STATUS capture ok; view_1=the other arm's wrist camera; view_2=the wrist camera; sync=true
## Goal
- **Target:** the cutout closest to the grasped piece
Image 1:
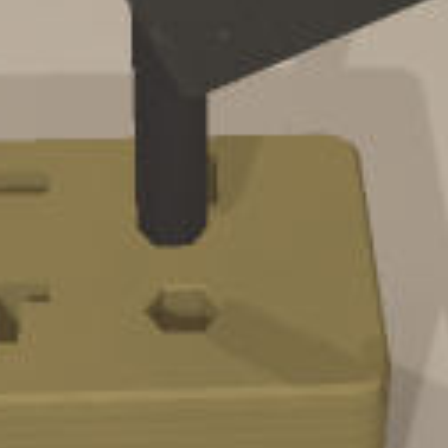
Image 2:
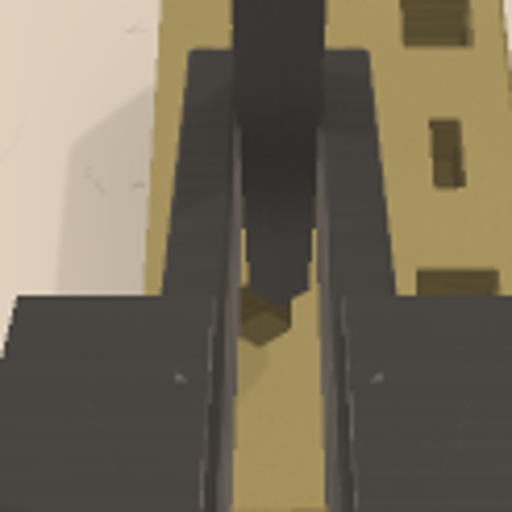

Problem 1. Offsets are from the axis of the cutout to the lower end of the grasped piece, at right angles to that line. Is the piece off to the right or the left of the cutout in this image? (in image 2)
The right

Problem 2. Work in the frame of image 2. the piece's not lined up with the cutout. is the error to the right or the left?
to the right

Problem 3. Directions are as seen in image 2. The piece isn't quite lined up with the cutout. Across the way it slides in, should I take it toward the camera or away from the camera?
toward

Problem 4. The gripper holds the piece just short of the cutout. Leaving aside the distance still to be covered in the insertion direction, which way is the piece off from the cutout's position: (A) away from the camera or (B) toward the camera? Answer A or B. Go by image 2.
A
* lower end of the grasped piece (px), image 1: (172,227)
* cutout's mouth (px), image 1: (182,308)
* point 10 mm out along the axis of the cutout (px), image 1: (182,254)
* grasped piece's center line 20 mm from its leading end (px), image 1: (170,108)
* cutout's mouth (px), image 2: (259,310)
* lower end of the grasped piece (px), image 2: (278,273)
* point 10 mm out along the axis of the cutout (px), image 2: (256,287)
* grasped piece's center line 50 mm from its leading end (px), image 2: (278,104)
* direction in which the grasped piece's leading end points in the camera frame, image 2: [0.00, 0.53, 0.85]
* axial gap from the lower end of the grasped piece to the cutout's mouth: 12 mm
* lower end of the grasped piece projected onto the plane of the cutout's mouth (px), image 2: (281,302)
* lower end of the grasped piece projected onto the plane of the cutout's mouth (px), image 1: (173,293)
